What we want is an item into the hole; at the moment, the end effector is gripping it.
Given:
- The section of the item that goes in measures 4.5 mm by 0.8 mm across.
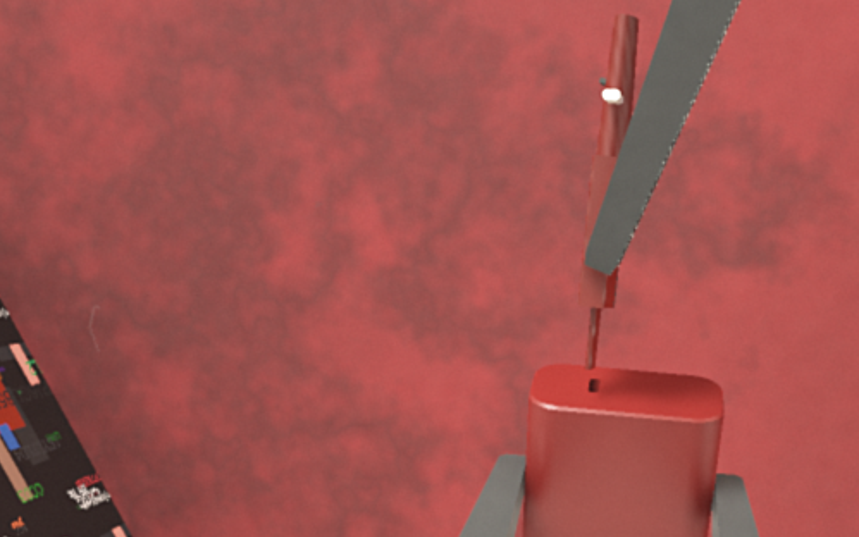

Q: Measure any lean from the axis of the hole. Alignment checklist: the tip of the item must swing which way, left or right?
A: right
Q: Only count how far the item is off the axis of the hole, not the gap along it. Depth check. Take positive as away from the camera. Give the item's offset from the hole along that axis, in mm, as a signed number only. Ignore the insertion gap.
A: -3
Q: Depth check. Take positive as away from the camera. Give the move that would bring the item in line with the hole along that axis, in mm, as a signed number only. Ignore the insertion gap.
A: +3
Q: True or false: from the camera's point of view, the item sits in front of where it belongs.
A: True
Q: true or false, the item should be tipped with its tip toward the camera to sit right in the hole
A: false
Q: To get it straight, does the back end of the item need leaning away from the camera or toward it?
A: Toward the camera
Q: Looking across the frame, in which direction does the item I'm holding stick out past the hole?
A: To the left.
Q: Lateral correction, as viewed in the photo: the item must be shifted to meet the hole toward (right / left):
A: Right
